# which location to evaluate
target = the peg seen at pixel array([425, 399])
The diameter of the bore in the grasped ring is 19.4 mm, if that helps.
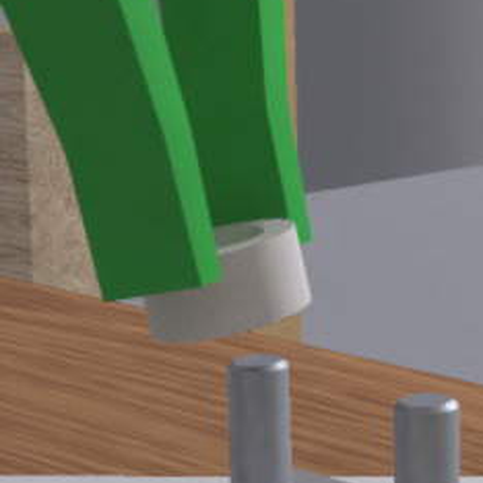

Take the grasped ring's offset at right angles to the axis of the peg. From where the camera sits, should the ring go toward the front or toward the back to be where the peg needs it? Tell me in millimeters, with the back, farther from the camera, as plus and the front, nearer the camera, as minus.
-16.6 mm
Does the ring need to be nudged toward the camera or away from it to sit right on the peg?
Toward it
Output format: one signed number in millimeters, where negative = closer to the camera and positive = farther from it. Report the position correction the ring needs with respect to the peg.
-16.6
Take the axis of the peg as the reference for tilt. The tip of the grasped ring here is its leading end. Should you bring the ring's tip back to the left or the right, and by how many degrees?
The left, 10.6°
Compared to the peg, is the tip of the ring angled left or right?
Right.
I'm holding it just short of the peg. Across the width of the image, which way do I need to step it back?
To the right.
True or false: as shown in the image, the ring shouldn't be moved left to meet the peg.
True
